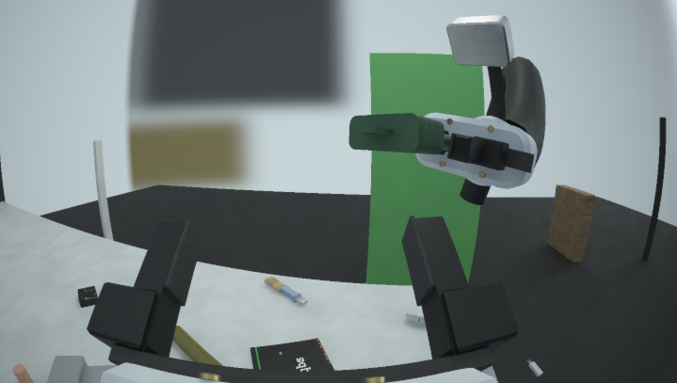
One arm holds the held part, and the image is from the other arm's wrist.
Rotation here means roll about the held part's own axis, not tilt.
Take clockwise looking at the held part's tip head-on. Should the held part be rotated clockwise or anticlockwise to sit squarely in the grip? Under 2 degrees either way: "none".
Clockwise
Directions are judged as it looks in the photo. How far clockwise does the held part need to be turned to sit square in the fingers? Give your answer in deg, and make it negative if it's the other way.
+9
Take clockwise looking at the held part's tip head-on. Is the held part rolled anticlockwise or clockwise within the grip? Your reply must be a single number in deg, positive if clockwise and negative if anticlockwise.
-9
